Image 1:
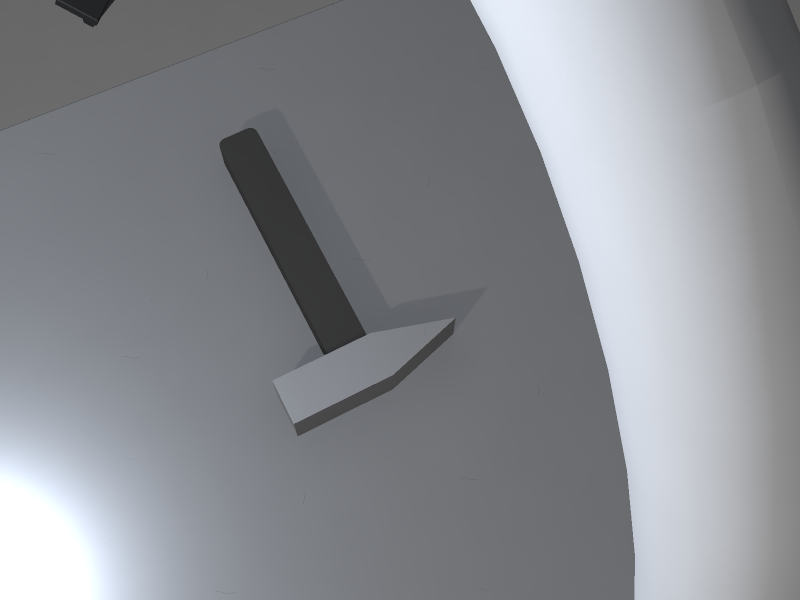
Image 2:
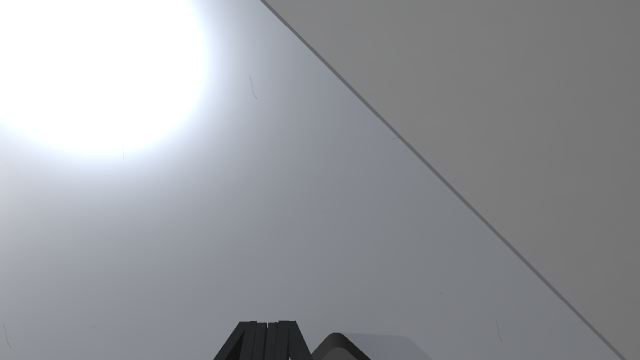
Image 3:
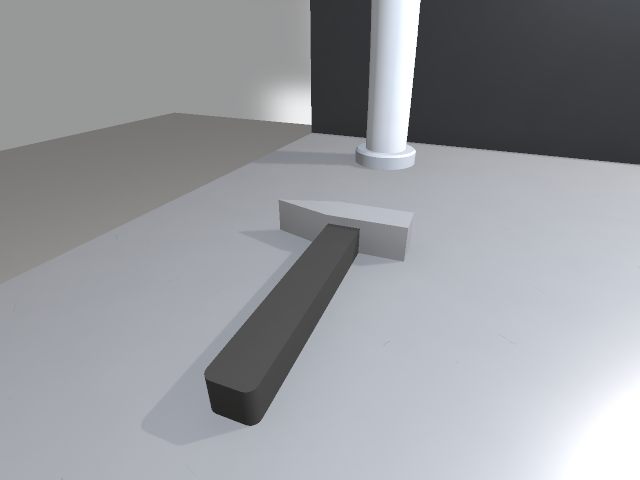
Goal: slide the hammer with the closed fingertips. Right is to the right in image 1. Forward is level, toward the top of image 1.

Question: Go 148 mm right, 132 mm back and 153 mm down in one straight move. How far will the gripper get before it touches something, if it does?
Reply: About 240 mm
